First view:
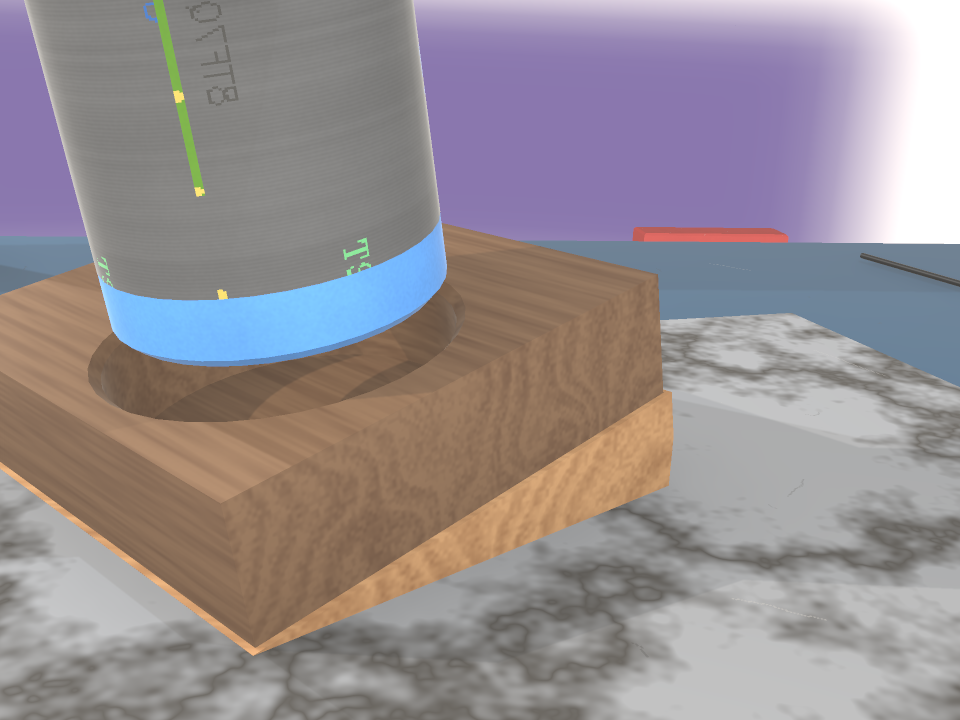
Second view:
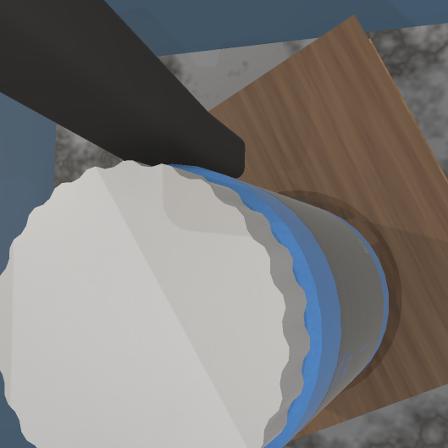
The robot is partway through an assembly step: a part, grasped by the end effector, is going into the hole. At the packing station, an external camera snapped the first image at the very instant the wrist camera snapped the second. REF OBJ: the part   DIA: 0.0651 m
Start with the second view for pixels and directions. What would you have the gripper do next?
It's lined up and straight, so slide it straight in.
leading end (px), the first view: [283, 297]
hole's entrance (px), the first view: [279, 331]
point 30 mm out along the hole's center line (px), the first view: [250, 185]
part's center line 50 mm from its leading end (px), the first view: [232, 37]
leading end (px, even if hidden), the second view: [291, 300]
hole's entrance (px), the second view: [292, 295]
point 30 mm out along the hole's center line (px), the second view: [263, 300]
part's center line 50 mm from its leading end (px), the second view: [233, 311]
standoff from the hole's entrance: 7 mm
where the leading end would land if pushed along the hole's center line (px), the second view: [297, 298]
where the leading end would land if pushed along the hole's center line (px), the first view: [289, 331]
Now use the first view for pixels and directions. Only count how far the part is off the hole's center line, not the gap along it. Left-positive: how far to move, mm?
2 mm
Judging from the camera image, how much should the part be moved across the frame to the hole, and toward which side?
2 mm toward the left
